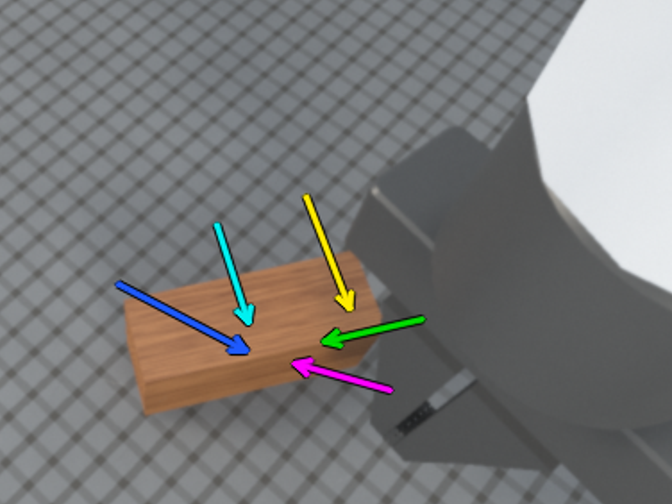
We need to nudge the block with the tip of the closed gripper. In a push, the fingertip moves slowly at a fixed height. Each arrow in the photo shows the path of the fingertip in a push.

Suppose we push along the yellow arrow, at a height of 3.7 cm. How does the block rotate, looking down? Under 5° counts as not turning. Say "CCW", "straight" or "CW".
CW
